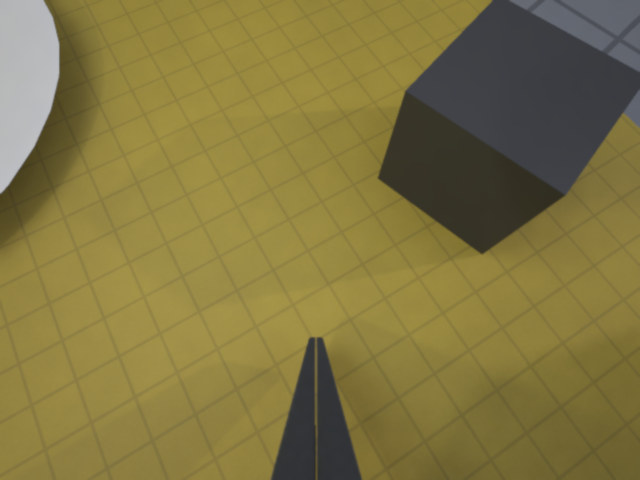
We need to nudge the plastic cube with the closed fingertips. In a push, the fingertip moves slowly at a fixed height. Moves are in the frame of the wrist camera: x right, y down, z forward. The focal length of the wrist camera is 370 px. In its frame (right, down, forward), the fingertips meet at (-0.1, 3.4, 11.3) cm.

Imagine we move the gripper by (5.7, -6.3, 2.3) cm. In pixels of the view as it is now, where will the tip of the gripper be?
(471, 160)

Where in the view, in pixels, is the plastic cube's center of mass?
(489, 136)

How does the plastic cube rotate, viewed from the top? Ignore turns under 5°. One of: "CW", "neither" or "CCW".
neither
